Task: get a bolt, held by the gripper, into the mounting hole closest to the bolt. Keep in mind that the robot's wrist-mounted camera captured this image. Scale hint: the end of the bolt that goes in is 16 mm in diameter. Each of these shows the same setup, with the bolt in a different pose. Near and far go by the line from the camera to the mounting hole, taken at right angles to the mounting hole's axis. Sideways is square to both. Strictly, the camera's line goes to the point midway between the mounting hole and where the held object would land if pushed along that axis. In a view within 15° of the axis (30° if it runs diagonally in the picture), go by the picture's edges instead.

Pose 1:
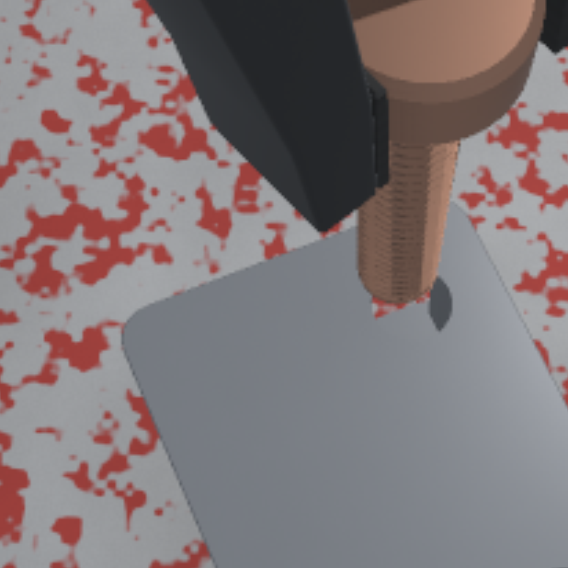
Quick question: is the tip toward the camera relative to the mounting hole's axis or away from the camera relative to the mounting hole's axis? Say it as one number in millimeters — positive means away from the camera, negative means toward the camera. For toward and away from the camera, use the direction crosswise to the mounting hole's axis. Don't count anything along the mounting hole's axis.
2.5
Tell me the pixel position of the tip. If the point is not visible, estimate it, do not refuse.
[396, 268]
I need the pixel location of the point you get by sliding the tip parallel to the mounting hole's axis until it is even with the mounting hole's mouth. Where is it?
[395, 290]
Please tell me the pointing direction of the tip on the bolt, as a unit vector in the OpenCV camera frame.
[-0.09, 0.21, 0.97]

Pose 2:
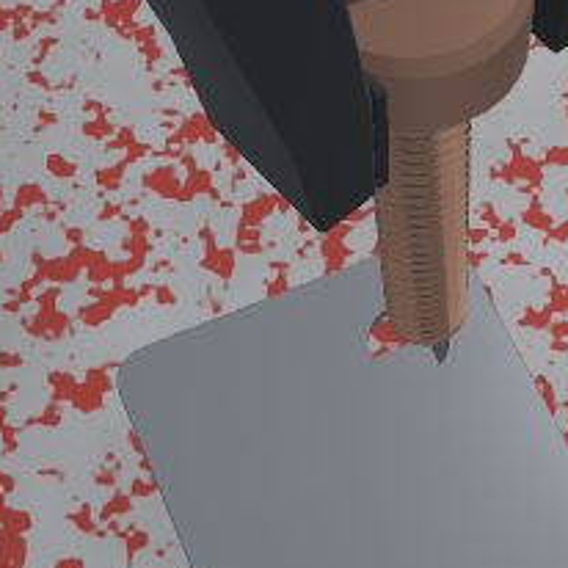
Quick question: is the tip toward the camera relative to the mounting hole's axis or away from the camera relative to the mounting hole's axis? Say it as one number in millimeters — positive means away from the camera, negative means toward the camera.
1.4
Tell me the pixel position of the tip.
[426, 311]
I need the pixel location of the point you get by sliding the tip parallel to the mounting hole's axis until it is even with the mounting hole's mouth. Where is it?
[425, 334]
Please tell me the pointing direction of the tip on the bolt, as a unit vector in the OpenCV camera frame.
[0.00, 0.35, 0.94]

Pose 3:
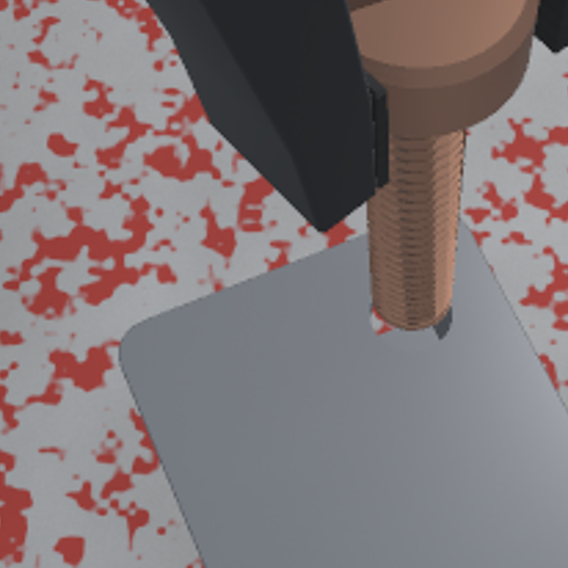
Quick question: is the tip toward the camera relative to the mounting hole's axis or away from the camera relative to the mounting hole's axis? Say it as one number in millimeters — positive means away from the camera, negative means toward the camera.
0.0
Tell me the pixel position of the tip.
[411, 295]
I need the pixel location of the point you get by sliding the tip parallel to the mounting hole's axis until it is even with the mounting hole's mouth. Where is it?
[411, 313]
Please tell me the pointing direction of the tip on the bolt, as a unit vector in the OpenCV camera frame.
[-0.04, 0.30, 0.95]

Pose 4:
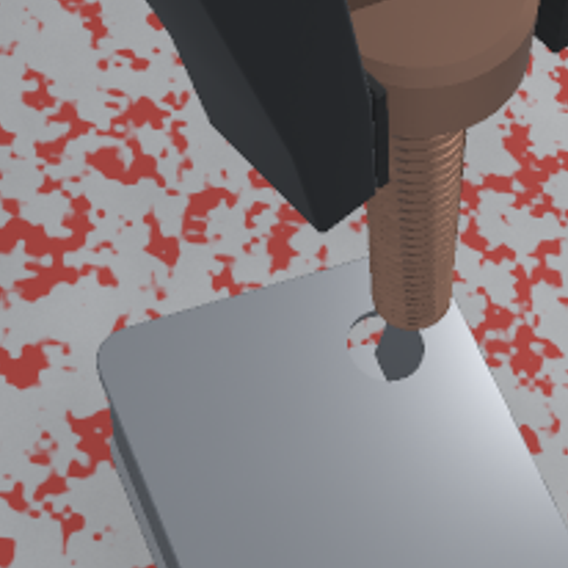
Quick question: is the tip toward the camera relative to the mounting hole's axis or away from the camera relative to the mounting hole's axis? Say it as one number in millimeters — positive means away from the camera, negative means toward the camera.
1.6
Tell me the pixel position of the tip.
[411, 295]
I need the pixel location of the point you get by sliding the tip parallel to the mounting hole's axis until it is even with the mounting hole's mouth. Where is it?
[392, 340]
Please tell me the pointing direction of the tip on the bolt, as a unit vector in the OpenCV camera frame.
[-0.04, 0.30, 0.95]

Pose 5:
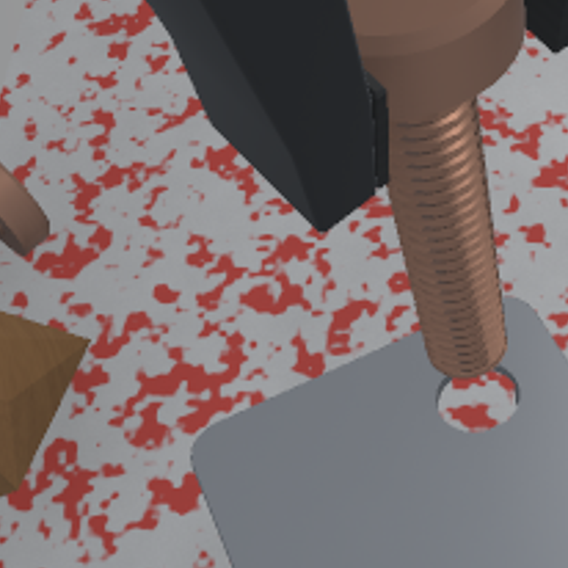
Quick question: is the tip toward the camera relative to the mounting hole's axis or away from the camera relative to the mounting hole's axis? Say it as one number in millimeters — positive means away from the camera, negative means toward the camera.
4.5
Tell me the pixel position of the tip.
[466, 346]
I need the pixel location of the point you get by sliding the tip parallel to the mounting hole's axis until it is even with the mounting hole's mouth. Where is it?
[472, 377]
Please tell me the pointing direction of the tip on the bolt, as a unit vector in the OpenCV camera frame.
[0.12, 0.46, 0.88]

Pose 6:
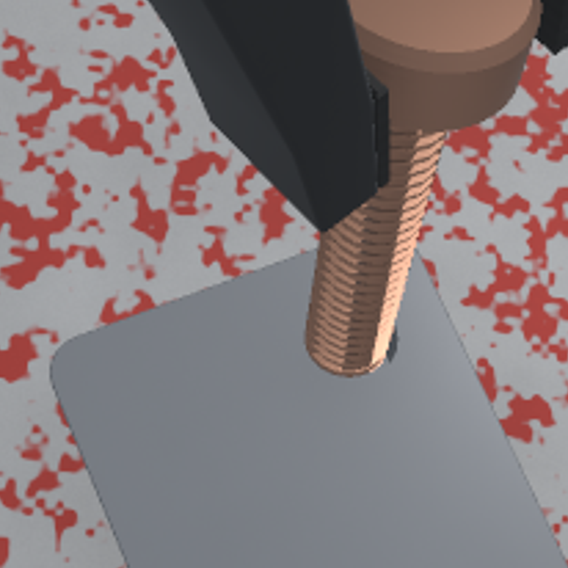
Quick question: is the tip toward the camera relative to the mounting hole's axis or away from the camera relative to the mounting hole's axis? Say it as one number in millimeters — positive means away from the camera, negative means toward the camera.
-4.2
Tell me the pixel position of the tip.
[345, 343]
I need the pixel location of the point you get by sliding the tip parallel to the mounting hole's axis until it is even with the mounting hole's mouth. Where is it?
[343, 357]
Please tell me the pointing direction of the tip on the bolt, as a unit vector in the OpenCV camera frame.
[-0.21, 0.43, 0.88]

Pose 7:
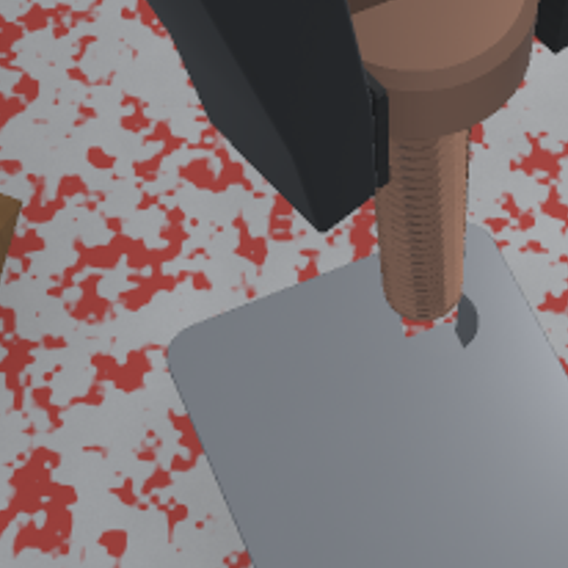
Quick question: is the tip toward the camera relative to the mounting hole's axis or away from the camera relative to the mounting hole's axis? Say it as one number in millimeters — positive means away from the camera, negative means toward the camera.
-3.3
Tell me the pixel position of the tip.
[422, 286]
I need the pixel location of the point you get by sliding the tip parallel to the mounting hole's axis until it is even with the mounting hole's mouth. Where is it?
[420, 333]
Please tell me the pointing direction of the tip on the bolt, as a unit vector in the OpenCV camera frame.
[-0.02, 0.27, 0.96]

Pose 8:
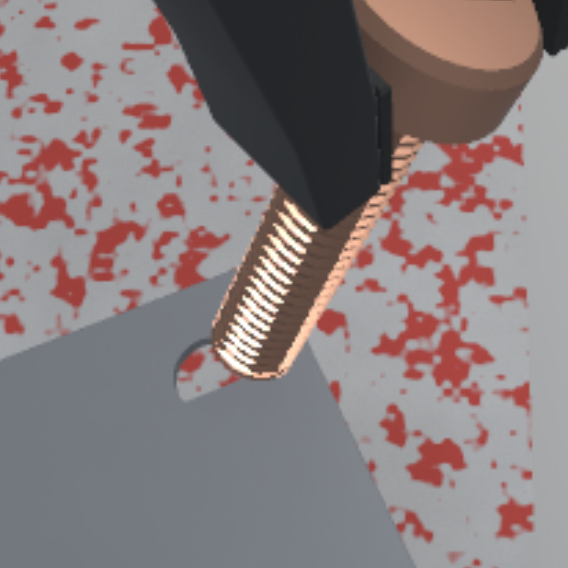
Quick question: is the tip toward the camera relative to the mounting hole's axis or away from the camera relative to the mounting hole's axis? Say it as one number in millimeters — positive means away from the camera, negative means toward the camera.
-5.4
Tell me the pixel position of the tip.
[251, 346]
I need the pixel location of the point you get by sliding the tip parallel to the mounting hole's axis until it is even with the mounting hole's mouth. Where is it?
[263, 383]
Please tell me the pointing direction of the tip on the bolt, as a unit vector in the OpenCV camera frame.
[-0.44, 0.43, 0.78]
